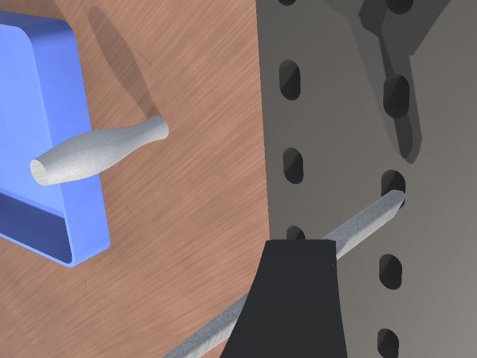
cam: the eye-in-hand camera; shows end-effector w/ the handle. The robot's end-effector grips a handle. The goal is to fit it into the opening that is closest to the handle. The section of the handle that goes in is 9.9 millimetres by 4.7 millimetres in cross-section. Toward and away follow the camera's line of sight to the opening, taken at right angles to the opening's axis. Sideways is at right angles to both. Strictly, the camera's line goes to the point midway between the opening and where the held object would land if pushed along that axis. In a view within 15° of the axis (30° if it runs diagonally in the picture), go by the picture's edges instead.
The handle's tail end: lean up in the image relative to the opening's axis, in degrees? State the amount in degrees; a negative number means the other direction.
2
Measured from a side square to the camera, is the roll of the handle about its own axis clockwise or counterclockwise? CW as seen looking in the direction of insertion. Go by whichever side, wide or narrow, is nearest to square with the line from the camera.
Counterclockwise
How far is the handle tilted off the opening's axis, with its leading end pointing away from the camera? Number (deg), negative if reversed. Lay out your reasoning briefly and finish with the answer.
If it were straight, the handle would be seen about 36° from end-on
It's seen about 36° from end-on
Its tail end leans 36 - 36 = 0°
Final answer: 0
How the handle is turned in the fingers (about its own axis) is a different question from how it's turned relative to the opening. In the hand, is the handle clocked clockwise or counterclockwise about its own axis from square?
Clockwise
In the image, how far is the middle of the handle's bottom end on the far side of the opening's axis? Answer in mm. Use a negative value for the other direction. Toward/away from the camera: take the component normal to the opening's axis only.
-8.0
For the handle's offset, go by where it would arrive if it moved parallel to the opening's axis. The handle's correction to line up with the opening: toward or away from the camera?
Away
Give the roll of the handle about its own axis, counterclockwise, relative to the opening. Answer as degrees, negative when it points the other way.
-25
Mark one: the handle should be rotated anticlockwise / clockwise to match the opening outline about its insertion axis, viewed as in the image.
anticlockwise
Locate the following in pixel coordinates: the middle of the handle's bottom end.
[398, 199]
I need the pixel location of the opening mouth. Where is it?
[393, 189]
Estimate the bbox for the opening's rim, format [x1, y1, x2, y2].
[380, 169, 405, 209]
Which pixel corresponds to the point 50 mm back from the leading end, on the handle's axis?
[294, 274]
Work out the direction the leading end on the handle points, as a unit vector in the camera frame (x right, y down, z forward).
[0.58, -0.34, 0.74]
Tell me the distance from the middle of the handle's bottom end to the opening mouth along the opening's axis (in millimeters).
12.0 mm
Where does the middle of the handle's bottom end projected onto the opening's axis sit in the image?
[374, 204]
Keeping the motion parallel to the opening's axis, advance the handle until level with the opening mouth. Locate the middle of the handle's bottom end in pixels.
[416, 184]
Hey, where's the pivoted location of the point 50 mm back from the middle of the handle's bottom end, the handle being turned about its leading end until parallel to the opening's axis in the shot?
[300, 279]
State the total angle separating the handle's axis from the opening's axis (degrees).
2°
